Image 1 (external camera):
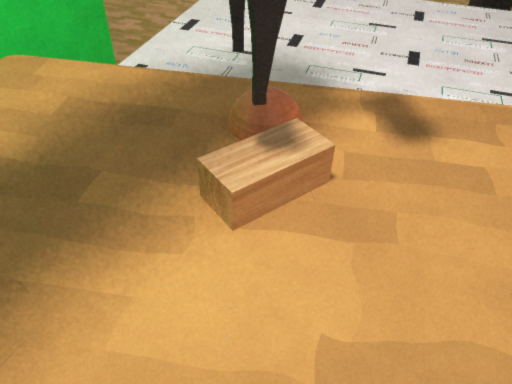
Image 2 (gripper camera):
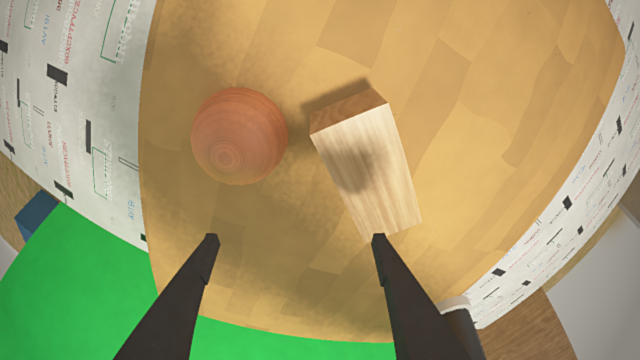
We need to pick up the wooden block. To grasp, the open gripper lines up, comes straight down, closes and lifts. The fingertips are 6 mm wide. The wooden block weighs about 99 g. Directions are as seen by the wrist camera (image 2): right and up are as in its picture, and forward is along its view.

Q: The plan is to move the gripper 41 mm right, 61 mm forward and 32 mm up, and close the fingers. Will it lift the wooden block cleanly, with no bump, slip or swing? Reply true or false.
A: true

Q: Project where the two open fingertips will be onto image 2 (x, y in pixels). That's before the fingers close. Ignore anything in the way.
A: [303, 178] and [407, 177]

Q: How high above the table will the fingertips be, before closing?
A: 8 mm

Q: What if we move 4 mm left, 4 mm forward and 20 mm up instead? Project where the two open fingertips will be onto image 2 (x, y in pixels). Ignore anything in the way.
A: [213, 200] and [363, 200]

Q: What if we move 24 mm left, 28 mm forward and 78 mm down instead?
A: [215, 328] and [323, 334]

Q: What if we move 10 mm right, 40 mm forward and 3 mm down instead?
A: [255, 229] and [373, 228]

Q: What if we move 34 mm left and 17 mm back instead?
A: [150, 240] and [304, 248]
